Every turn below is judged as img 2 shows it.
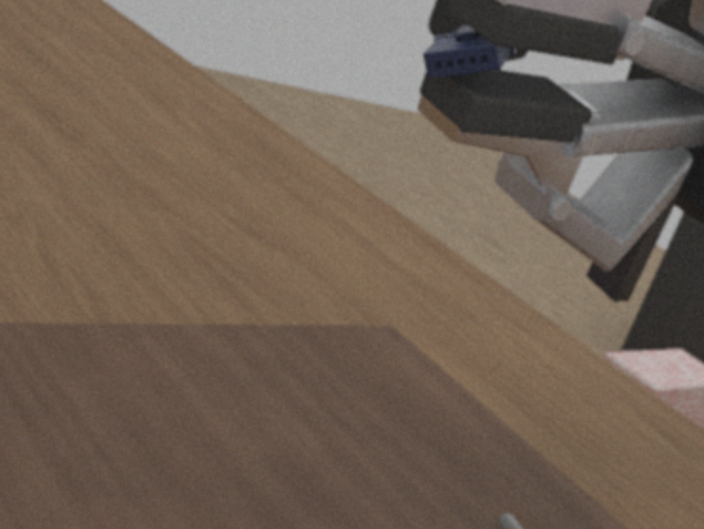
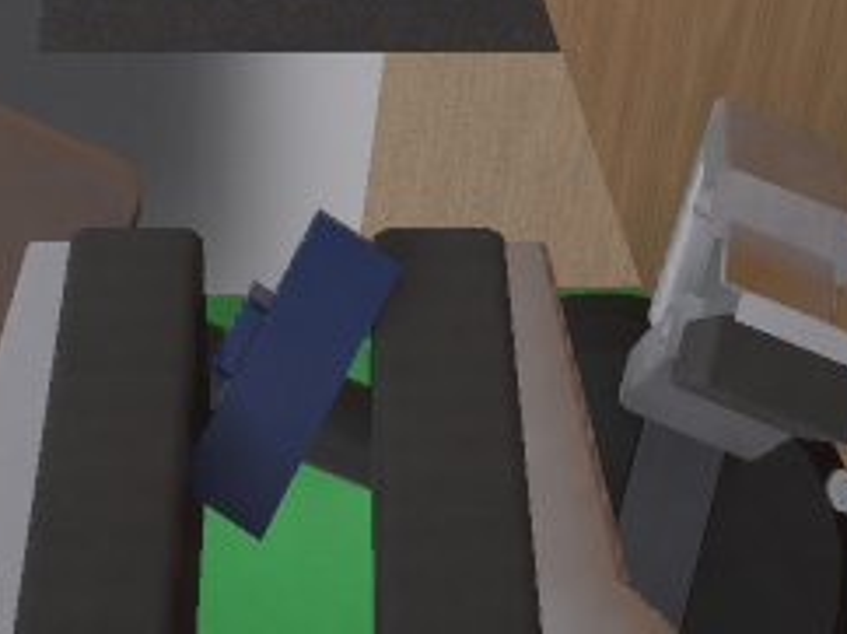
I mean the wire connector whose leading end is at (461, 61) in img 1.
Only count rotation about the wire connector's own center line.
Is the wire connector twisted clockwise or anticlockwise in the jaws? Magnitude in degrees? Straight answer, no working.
clockwise, 30 degrees
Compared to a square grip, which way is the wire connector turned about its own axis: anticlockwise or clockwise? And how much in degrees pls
clockwise, 30 degrees
